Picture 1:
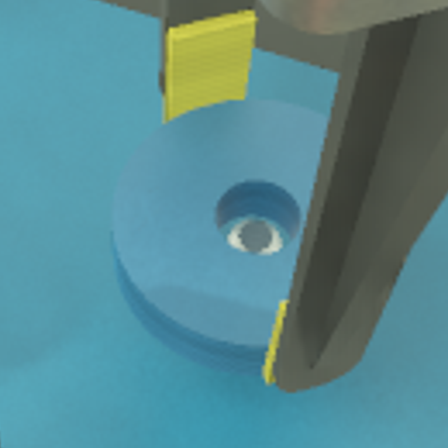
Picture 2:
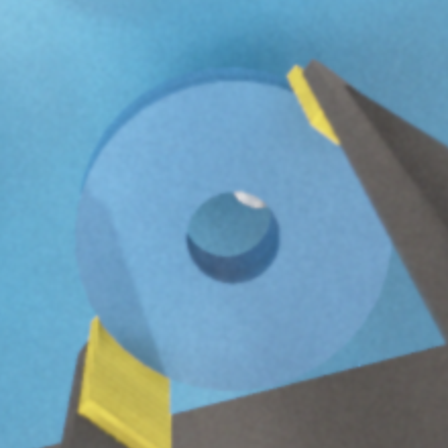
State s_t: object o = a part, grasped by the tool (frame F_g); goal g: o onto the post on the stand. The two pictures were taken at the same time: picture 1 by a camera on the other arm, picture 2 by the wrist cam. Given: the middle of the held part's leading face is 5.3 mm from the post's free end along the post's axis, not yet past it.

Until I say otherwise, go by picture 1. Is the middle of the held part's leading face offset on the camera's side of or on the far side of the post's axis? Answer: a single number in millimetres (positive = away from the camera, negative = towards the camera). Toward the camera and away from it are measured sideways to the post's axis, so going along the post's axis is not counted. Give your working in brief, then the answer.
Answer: Picture 1: leading end at (253, 251), post at (255, 236)
Picture 2: leading end at (226, 213), post at (259, 184)
Let g be the gap along the axis, d the offset away from picture 1's camera, and s the offset to the right in picture 1
s ≈ 0.0 mm
In picture 1 it looks -2.1 mm out along the axis: 0.51 g + 0.86 d = -2.1
In picture 2 it looks -5.5 mm across the axis (right is positive): 0.99 d + 0.12 s = -5.5
Solving: g = 5.3 mm, d = -5.6 mm
Answer: -5.6
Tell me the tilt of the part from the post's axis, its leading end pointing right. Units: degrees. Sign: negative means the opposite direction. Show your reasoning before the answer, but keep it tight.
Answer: Leading end at (253, 251)
10 mm back along its center line: (258, 213)
If it were straight, that would be at (259, 215)
The difference has a component of 1.3 px left
At about 7.18 px/mm, that's 1.3 / 7.18 = 0.2 mm
Its back end leans asin(0.2 / 10) = 1° that way, so its leading end points right
Answer: 1
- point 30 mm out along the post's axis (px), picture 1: (276, 121)
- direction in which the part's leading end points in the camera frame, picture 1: [-0.06, 0.45, 0.89]
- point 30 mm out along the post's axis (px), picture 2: (286, 274)
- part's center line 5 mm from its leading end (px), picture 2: (230, 226)
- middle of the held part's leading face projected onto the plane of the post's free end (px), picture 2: (224, 199)
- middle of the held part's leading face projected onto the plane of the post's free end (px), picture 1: (250, 268)
